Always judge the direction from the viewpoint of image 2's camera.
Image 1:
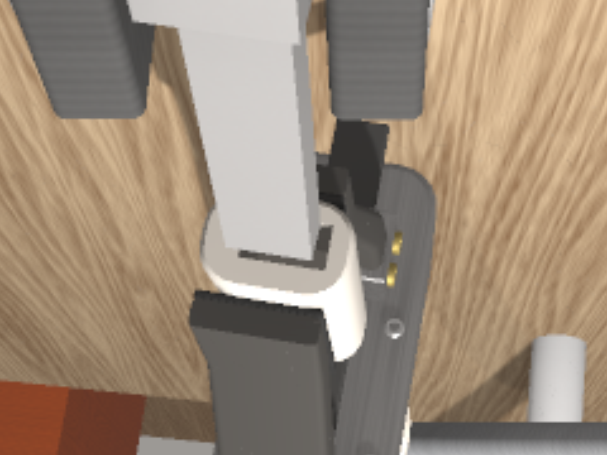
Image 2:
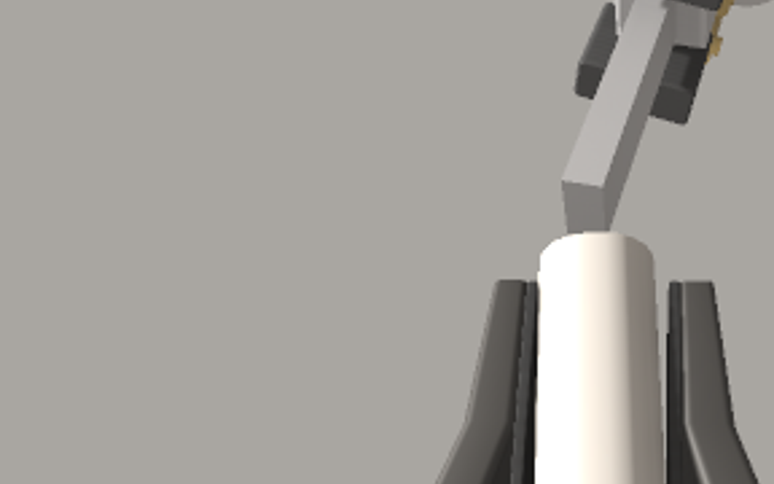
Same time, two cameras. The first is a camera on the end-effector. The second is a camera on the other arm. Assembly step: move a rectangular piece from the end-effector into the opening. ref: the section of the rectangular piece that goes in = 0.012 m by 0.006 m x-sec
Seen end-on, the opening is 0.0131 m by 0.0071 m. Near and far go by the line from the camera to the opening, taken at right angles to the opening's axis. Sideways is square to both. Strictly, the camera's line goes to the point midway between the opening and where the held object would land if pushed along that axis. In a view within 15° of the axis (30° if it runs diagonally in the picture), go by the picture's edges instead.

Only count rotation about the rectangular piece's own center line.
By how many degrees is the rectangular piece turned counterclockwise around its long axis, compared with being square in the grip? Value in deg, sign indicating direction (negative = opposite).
10
